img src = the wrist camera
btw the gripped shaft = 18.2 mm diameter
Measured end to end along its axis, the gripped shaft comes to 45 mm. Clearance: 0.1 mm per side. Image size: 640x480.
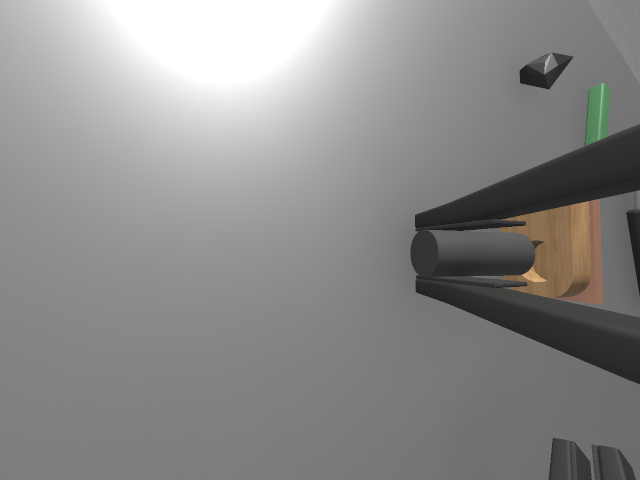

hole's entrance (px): [536, 261]
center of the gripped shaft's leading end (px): [515, 254]
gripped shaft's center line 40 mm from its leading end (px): [434, 253]
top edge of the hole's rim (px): [535, 240]
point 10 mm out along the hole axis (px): [520, 261]
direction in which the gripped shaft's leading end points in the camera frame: [0.96, 0.02, 0.28]
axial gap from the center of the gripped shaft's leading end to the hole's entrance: 14 mm
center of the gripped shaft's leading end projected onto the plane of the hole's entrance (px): [537, 254]
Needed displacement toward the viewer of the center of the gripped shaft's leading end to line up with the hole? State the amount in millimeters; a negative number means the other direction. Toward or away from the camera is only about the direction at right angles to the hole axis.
-1
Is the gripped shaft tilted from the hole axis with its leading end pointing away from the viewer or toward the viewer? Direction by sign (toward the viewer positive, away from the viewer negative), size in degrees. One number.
5
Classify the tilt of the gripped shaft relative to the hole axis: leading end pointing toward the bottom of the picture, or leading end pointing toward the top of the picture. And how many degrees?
0°
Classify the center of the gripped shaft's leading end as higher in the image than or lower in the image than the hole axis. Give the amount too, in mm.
higher, 3 mm
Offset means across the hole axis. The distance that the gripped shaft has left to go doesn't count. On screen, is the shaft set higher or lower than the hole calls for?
higher
